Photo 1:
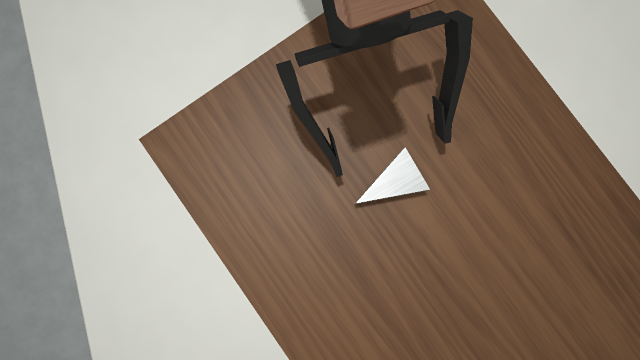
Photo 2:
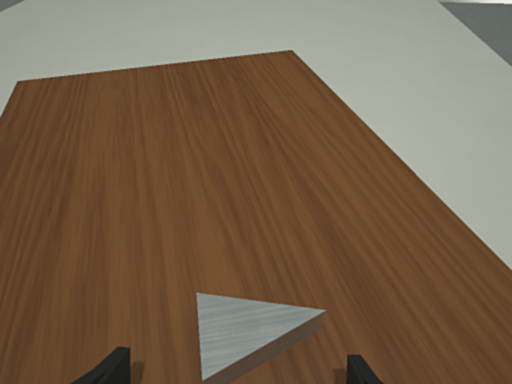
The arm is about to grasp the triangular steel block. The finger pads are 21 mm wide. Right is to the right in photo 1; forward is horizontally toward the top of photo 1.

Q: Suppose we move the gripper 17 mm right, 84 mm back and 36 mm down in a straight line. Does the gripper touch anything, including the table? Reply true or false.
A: true
